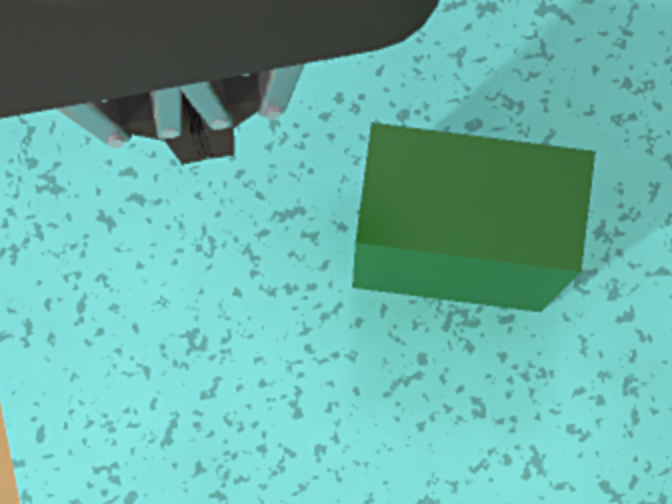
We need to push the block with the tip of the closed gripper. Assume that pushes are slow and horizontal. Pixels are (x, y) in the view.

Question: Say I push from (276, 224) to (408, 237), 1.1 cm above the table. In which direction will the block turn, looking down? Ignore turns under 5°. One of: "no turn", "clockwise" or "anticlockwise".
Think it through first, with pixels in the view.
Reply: In the view, it goes mostly right.
The center of mass is at (463, 225). Projected to the push's height, it's at (456, 241).
The push's line passes through the center of mass.
Pushing right, through the center of mass, slides it with almost no turn.
Answer: no turn
